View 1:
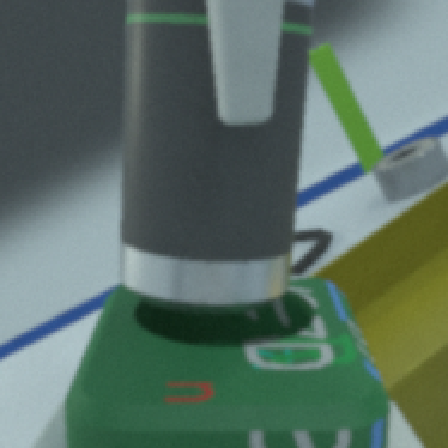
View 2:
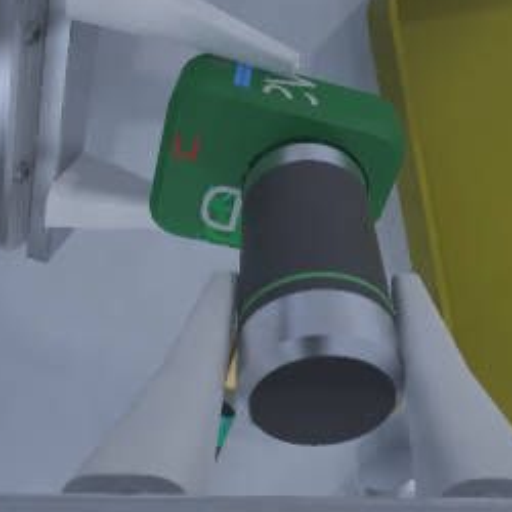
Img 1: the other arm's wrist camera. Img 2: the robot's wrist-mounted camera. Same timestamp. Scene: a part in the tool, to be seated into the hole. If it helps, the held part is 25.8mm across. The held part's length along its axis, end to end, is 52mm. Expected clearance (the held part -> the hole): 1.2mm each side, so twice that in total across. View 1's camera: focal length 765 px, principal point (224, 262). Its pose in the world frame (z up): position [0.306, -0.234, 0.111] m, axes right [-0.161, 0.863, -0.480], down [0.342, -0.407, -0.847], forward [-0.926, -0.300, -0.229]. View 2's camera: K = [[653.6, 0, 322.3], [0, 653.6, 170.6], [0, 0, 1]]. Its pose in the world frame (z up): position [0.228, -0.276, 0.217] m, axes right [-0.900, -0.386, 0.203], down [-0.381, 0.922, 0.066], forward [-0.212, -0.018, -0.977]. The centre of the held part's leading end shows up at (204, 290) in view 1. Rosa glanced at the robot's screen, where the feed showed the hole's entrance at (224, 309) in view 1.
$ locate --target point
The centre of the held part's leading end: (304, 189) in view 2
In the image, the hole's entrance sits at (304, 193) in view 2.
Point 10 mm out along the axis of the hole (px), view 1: (224, 248)
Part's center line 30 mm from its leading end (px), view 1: (215, 89)
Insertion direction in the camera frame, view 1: [0.00, 0.95, 0.31]
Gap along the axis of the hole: 3.5 mm
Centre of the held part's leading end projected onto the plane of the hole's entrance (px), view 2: (304, 180)
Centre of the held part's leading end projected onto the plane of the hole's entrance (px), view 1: (204, 312)
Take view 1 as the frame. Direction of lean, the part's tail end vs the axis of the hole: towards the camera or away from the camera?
Away
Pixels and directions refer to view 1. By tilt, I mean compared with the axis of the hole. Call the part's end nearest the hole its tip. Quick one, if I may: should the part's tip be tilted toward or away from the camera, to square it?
Away
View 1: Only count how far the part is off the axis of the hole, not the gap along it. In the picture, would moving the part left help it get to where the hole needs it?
No
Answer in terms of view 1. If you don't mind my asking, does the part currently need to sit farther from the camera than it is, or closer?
farther
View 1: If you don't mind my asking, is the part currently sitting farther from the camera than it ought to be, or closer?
closer
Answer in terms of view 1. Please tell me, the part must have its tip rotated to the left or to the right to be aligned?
To the right.
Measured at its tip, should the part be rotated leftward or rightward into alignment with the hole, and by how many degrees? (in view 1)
Rightward, 4°
